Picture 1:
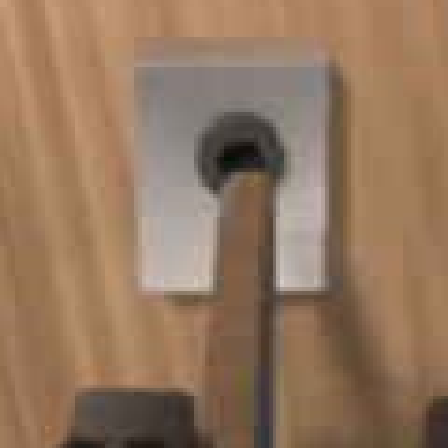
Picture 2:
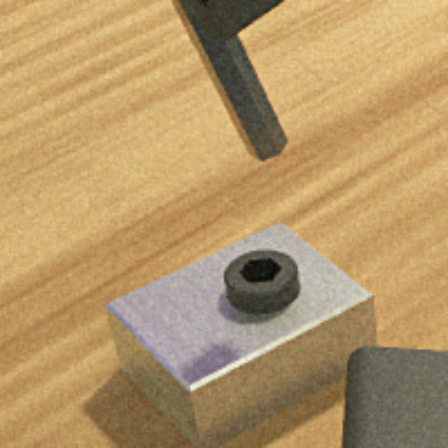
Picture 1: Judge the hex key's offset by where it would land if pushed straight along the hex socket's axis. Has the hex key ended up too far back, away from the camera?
No

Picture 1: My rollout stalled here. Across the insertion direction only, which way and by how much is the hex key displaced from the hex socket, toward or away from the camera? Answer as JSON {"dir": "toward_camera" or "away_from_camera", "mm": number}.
{"dir": "toward_camera", "mm": 4.6}

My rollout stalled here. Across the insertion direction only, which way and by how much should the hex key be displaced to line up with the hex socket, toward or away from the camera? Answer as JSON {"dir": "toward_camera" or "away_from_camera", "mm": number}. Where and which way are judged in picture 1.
{"dir": "away_from_camera", "mm": 4.6}

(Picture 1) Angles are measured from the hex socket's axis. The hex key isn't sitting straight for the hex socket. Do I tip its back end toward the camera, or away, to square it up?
Toward

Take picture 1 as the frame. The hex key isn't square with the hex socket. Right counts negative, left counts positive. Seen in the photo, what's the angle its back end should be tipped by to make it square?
-5°
